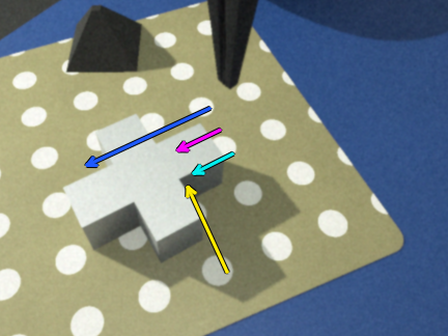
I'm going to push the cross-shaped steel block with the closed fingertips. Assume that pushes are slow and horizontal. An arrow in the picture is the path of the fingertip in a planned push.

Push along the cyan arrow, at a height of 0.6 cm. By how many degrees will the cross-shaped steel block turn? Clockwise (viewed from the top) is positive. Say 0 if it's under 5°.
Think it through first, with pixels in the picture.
The push goes from [232, 153] to [194, 173].
In the picture, it goes mostly left.
The center of mass is at [148, 185]. Projected to the push's height, it's at [149, 193].
The push's line passes through the center of mass.
Pushing left, through the center of mass, slides it with almost no turn.
Answer: 0
